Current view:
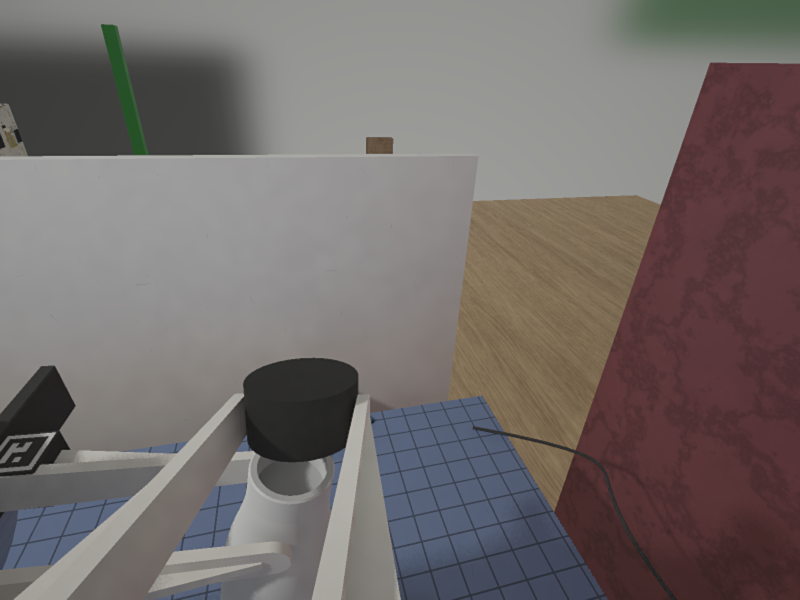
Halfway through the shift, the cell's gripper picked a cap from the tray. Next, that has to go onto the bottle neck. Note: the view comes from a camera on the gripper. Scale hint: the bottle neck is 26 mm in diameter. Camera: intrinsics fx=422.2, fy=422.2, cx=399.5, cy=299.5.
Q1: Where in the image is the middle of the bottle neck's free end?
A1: (292, 465)

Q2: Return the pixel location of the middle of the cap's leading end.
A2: (304, 431)

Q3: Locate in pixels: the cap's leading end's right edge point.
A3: (358, 427)

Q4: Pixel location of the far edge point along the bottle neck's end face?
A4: (297, 435)

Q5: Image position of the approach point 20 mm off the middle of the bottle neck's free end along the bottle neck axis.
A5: (300, 417)

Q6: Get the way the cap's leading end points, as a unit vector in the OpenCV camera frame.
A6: [-0.01, 0.98, 0.21]

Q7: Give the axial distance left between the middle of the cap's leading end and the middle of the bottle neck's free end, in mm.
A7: 14

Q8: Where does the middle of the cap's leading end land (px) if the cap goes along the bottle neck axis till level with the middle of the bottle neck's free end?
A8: (299, 464)

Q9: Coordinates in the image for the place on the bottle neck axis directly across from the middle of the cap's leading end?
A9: (297, 431)

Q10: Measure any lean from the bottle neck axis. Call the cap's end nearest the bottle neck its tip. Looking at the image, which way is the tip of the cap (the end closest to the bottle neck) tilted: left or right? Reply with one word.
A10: right

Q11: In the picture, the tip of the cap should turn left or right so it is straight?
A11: left

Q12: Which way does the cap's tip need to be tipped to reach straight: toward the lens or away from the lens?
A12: Away from the lens, by 16°.

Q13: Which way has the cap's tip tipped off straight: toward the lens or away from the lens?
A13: Toward the lens, by 16°.

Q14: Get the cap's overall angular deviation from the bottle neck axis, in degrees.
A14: 19
